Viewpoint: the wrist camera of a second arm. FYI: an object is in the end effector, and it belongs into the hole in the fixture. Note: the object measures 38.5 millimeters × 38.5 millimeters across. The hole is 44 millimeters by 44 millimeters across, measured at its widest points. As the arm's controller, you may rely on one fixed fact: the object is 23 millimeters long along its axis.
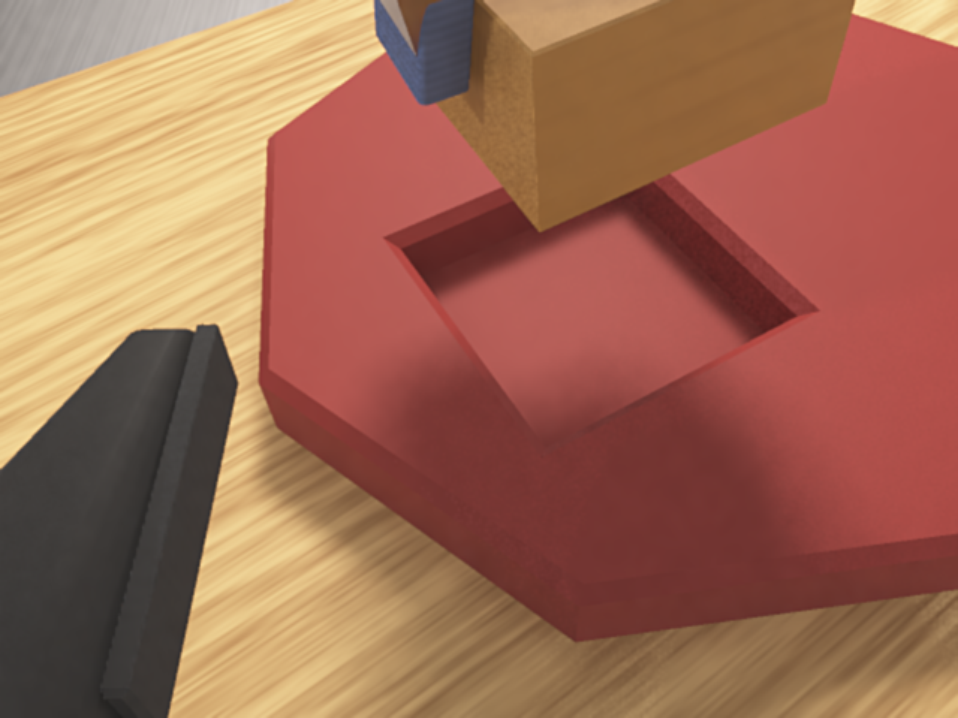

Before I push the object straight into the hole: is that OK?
Not yet. Tilt the object's back end 2.3 deg right and 2.2 deg away from the camera, pivoting on its bottom. Twist it 2.3 deg counterclockwise, as seen from its back end. Then slide it straight in.
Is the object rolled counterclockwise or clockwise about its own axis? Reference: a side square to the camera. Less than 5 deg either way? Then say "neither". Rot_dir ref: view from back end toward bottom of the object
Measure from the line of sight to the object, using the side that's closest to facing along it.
counterclockwise
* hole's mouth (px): (590, 272)
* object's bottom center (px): (596, 78)
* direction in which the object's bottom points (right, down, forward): [0.09, 0.58, 0.81]
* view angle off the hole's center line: 43.0 deg
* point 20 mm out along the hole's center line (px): (599, 171)
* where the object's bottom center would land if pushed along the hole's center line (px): (583, 264)
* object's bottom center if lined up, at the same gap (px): (606, 86)
